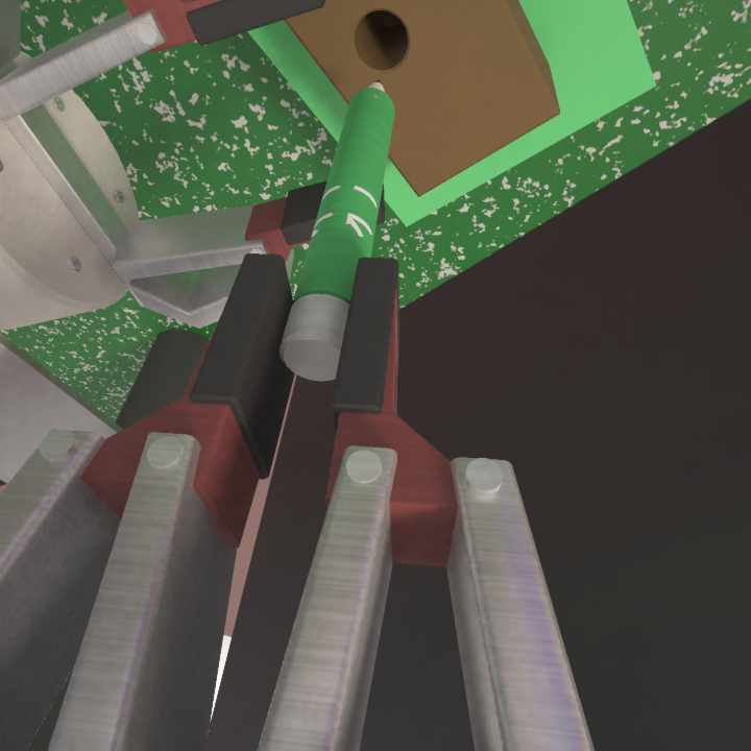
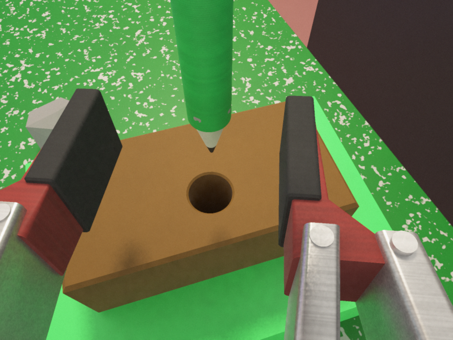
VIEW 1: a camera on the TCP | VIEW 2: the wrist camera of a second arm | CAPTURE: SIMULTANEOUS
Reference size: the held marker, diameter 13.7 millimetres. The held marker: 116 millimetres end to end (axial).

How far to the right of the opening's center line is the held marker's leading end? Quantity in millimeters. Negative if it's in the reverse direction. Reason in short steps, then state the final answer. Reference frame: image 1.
Leading end at (378, 81), opening at (380, 42)
Gap along the axis ≈ 29.1 mm
Pushed straight in, it lands at (386, 45)
Its miss has a component of 6.2 px to the right
Scale that way ≈ 2.88 px/mm
Offset = 6.2 / 2.88 = 2.2 mm
Final answer: 2.2
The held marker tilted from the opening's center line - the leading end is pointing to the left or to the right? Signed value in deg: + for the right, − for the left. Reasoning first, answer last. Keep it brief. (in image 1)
Leading end at (378, 81)
50 mm back along its center line: (359, 166)
If it were straight, that would be at (359, 166)
The difference has a component of 0.1 px to the right
At about 3.88 px/mm, that's 0.1 / 3.88 = 0.0 mm
Its tail end leans asin(0.0 / 50) = 0° that way
Final answer: 0
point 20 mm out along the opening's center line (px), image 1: (375, 66)
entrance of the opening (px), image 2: (210, 192)
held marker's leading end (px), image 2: (211, 151)
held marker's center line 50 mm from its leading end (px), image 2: (204, 32)
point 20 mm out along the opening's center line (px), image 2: (208, 168)
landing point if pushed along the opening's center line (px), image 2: (214, 189)
